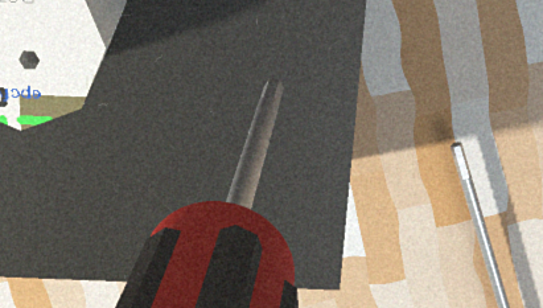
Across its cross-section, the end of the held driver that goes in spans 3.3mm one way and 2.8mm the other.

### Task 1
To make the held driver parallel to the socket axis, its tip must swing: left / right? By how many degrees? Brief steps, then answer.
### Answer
Tip at (274,86)
50 mm back along its center line: (238,205)
If it were straight, that would be at (279,207)
The difference has a component of 39.3 px left
At about 7.89 px/mm, that's 39.3 / 7.89 = 5.0 mm
Its back end leans asin(5.0 / 50) = 6° that way, so its tip points right
So: left, 6°
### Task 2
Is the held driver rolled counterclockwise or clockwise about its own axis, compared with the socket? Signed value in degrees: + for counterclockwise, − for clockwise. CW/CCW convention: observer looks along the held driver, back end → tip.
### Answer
0
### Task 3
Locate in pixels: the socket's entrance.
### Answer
(29,60)
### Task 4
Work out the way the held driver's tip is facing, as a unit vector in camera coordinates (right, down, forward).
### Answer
[0.12, -0.47, 0.87]
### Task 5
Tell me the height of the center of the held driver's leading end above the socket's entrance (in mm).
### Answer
2.2 mm
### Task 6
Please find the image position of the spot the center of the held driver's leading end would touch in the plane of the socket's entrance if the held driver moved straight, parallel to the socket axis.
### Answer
(273,82)
